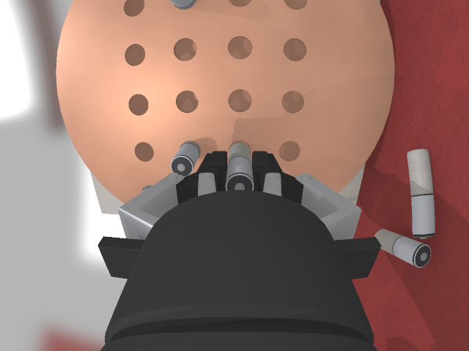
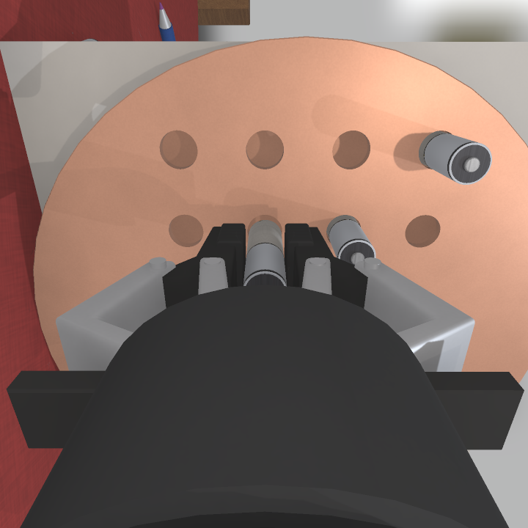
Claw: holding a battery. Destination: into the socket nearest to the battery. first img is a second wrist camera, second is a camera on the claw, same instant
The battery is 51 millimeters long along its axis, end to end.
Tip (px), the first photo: (239, 152)
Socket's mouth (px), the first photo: (239, 150)
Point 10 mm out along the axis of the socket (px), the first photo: (239, 155)
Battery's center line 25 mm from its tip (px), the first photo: (239, 167)
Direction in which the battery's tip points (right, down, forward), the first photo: [0.00, -0.43, 0.90]
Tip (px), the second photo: (265, 235)
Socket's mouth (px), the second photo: (264, 231)
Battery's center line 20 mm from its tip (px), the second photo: (265, 253)
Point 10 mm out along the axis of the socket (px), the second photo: (264, 239)
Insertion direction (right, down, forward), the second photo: [0.00, -0.43, 0.90]
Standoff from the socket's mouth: 3.9 mm
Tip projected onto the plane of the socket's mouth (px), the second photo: (265, 231)
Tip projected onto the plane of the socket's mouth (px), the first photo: (239, 150)
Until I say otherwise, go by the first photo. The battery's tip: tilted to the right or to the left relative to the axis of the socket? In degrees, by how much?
0°
